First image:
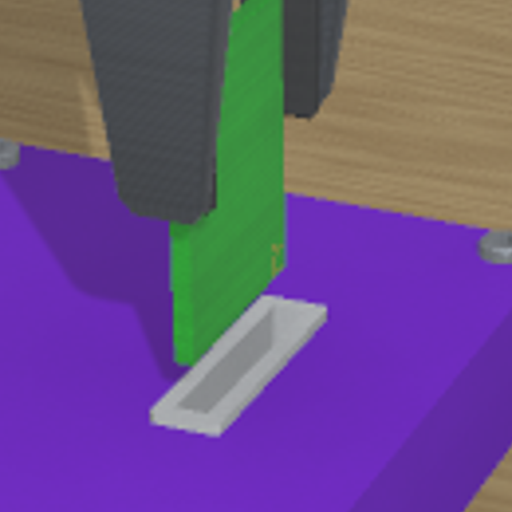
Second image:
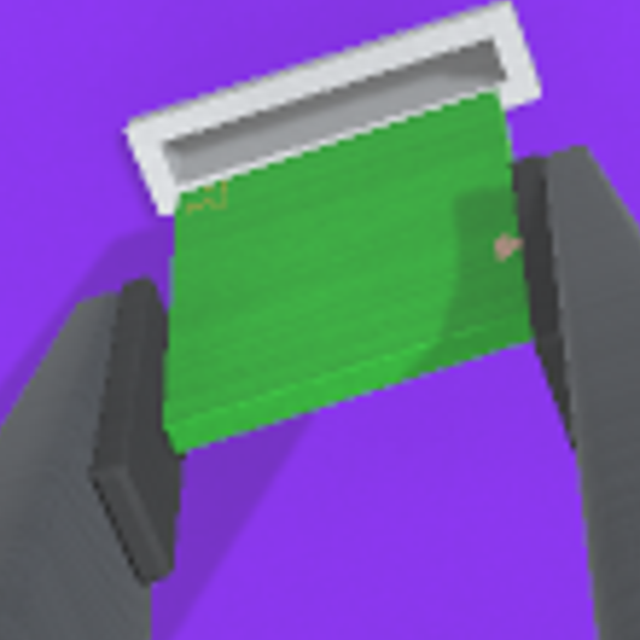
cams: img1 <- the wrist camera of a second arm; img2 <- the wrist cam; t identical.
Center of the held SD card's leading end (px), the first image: [232, 314]
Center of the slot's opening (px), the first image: [242, 357]
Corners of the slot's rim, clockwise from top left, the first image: [273, 305], [305, 311], [208, 413], [174, 406]
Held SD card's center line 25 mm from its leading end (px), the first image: [226, 93]
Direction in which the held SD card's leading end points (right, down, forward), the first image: [-0.01, 0.89, 0.45]
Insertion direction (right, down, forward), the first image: [-0.04, 0.90, 0.44]
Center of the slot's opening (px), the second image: [332, 112]
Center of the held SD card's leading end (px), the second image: [340, 153]
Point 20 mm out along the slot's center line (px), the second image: [331, 238]
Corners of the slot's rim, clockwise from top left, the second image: [158, 143], [492, 37], [508, 81], [176, 186]
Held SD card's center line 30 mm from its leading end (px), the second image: [354, 365]
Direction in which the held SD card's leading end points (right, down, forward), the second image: [-0.03, -0.42, 0.91]
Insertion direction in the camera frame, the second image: [0.00, -0.41, 0.91]
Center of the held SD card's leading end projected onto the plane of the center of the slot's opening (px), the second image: [340, 124]
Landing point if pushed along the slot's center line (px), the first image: [231, 356]
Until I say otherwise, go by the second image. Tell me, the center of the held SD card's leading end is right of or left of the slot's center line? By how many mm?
Right, 0.6 mm
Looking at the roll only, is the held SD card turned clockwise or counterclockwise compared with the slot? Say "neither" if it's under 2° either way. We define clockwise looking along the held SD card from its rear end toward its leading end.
neither
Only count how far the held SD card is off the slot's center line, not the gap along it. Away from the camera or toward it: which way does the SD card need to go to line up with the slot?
toward
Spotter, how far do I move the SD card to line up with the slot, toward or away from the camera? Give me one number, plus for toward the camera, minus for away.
+0.9 mm
